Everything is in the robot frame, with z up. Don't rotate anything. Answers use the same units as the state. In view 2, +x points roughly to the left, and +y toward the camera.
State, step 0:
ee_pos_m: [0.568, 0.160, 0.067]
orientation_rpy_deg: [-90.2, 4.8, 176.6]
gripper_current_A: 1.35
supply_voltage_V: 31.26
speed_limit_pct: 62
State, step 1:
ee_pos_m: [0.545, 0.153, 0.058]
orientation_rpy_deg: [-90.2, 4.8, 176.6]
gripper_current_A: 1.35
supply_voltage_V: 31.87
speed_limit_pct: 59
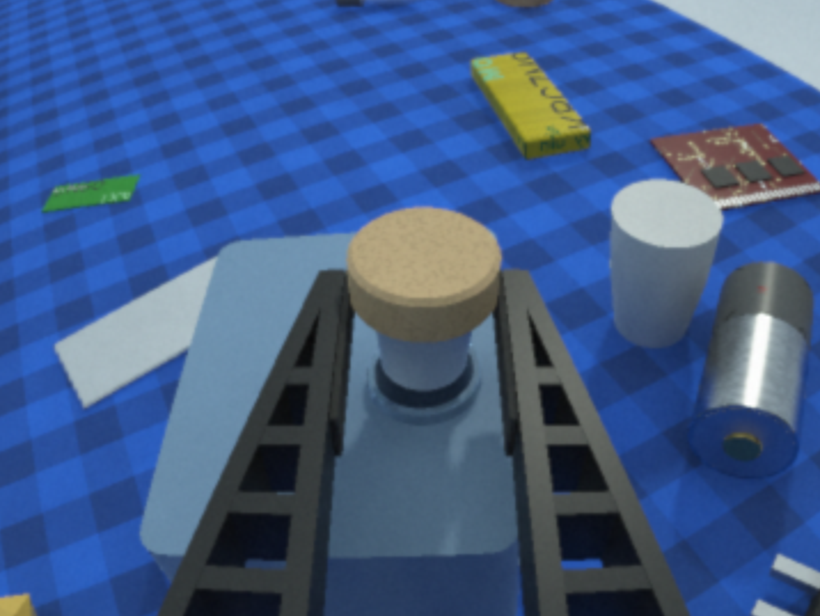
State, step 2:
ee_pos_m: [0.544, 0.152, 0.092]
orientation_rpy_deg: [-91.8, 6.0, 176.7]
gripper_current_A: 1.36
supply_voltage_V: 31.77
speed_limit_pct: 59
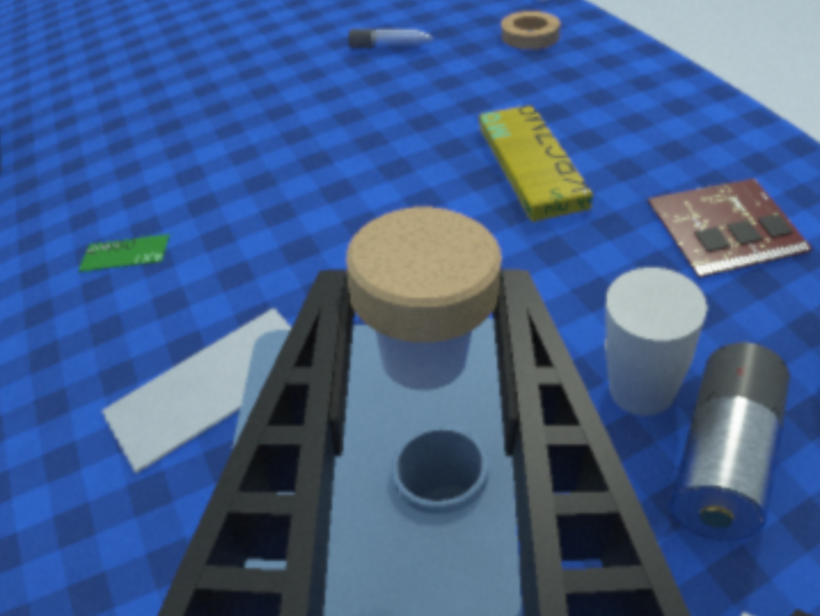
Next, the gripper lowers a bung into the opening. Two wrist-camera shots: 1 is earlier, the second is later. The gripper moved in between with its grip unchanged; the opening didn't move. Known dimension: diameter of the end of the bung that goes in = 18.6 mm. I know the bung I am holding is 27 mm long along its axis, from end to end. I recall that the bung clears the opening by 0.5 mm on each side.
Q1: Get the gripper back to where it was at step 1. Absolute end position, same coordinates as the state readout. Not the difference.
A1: [0.545, 0.153, 0.058]
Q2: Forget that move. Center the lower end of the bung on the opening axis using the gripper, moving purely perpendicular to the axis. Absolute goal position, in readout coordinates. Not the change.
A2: [0.544, 0.151, 0.092]
